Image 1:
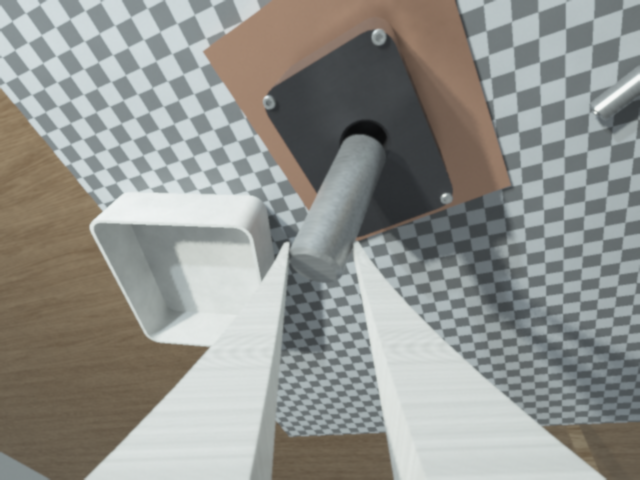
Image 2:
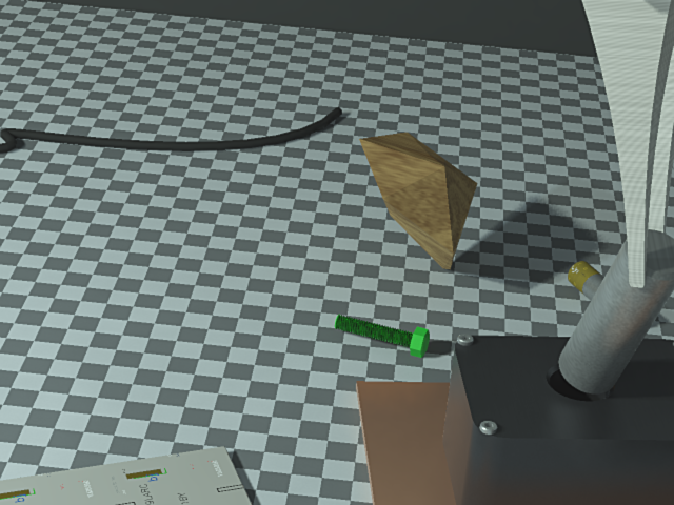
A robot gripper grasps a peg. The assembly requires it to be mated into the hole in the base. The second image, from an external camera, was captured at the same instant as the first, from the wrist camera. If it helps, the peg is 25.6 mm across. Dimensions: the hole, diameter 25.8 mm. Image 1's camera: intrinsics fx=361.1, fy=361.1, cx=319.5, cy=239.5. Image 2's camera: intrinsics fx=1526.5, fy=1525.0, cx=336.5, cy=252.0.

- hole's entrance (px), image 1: [364, 145]
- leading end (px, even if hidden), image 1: [364, 152]
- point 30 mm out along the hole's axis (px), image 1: [363, 168]
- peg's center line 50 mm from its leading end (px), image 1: [335, 218]
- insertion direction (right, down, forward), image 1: [0.13, -0.60, 0.79]
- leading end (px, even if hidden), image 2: [586, 371]
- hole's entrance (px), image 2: [580, 381]
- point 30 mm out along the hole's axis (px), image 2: [591, 321]
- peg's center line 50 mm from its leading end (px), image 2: [629, 298]
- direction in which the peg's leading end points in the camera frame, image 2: [-0.23, 0.64, 0.74]
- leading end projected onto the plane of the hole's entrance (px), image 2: [584, 382]
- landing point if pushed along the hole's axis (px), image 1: [364, 147]
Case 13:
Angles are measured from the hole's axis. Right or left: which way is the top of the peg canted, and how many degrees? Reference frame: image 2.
Right, 13 degrees
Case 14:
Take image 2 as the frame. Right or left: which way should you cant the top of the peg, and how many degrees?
Left, 13 degrees
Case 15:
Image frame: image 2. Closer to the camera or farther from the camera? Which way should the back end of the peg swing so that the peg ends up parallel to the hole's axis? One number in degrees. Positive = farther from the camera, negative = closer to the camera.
17
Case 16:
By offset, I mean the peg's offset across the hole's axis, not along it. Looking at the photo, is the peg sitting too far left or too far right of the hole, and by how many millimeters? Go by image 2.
Too far right, 1.6 mm
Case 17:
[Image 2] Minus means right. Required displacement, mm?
1.6 mm
